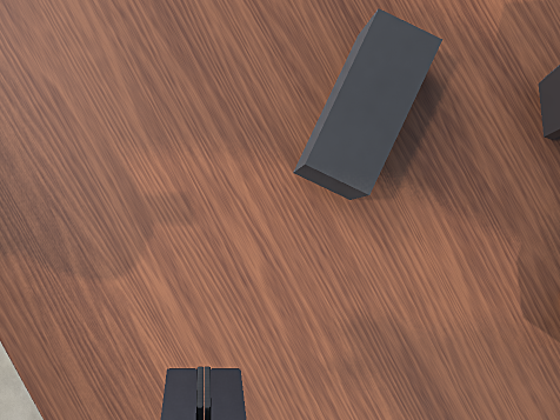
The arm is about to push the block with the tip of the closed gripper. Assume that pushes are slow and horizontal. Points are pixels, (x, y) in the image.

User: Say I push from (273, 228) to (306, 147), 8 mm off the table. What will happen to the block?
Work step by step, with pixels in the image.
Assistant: In the image, it goes mostly up.
The center of mass is at (363, 110). Projected to the push's height, it's at (359, 112).
The push's line passes left of the center of mass.
Pushing up, left of the center of mass, turns it clockwise.
Answer: It slides, and turns clockwise by about 5° (seen from above).
